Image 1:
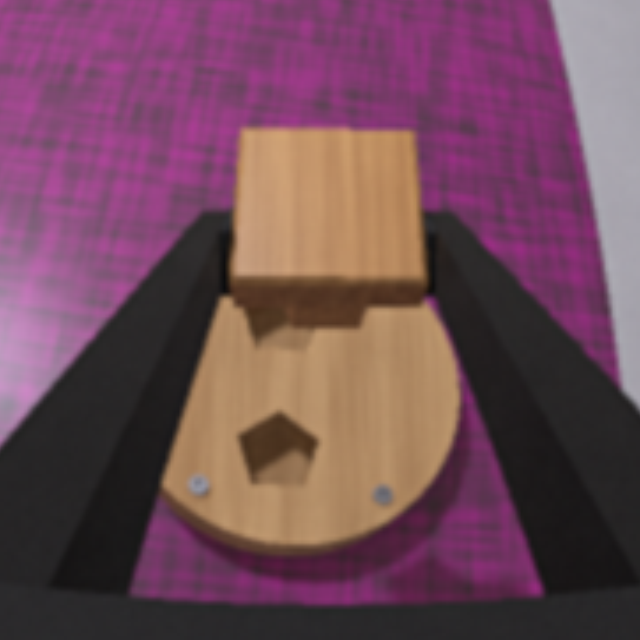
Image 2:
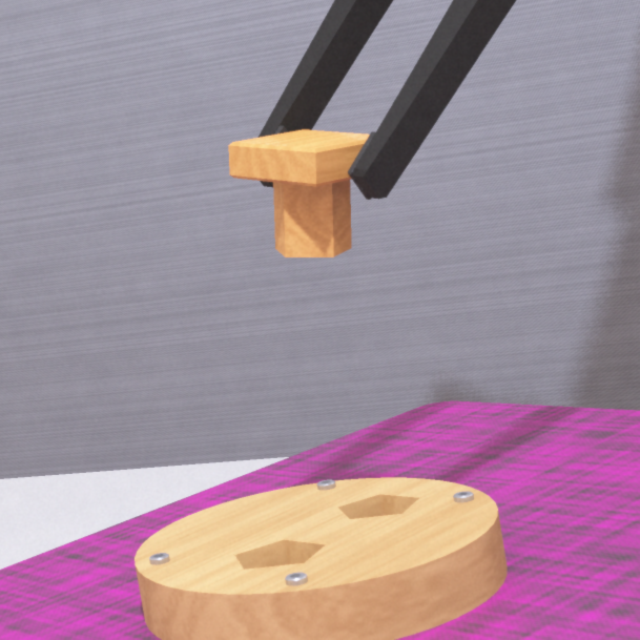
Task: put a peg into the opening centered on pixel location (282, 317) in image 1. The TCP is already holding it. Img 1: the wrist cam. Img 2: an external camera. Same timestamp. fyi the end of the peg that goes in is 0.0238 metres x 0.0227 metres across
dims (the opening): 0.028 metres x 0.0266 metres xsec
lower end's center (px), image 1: [325, 288]
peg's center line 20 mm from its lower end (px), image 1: [327, 241]
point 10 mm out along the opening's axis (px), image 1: [285, 303]
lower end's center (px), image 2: [312, 250]
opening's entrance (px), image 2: [278, 553]
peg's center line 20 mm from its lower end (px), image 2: [310, 187]
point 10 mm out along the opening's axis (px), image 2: [272, 520]
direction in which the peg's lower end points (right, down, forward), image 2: [0.05, 0.98, 0.18]
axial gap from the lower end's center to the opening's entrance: 85.4 mm
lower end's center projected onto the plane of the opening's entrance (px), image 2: [356, 515]
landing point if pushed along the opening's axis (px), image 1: [280, 420]
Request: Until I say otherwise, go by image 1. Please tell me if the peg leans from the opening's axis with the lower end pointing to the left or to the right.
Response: right
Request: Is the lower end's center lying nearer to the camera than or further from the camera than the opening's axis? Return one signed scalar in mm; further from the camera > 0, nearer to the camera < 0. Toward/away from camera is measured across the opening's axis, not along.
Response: -36.2
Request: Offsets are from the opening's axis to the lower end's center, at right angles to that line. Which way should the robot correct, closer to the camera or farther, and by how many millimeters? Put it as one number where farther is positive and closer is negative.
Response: +36.2 mm
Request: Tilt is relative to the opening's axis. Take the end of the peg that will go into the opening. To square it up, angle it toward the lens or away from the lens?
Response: Toward the lens
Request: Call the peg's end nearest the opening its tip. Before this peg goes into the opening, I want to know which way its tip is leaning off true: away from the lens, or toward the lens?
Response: Away from the lens
